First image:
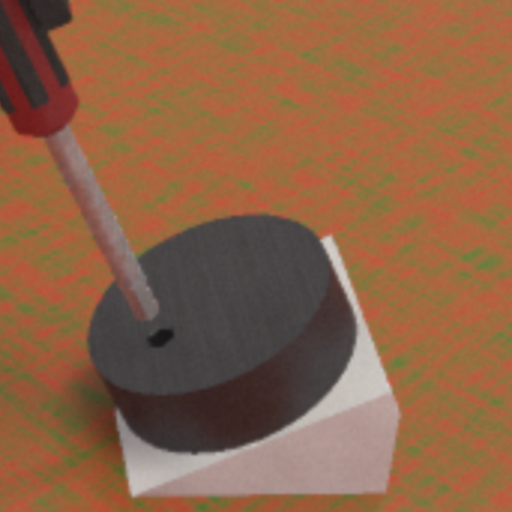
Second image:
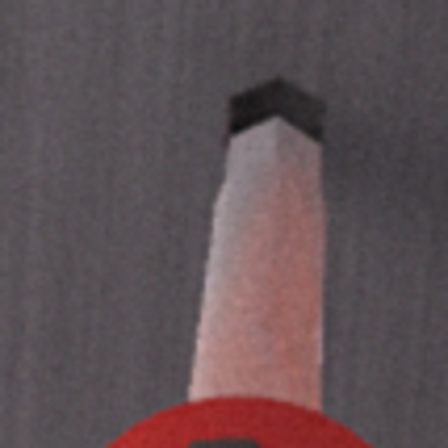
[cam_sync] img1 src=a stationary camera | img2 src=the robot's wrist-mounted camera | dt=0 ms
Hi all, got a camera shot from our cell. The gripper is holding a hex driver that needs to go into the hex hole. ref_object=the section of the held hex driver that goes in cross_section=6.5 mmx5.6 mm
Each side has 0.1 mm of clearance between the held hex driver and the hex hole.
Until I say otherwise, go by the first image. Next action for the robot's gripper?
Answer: It's lined up and straight, so slide it straight in.
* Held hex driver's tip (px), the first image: [148, 313]
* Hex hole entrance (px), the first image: [160, 337]
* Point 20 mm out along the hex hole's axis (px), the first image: [128, 274]
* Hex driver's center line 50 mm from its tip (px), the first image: [65, 151]
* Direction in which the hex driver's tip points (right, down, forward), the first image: [0.39, 0.80, 0.46]
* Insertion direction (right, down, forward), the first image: [0.39, 0.80, 0.46]
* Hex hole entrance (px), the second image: [276, 130]
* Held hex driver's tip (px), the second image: [274, 164]
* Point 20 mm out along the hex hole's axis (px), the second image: [269, 224]
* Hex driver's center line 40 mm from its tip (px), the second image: [255, 393]
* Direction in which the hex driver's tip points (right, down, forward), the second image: [0.09, -0.27, 0.96]
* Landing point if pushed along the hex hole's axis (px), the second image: [276, 131]
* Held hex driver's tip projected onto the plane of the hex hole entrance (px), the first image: [160, 336]
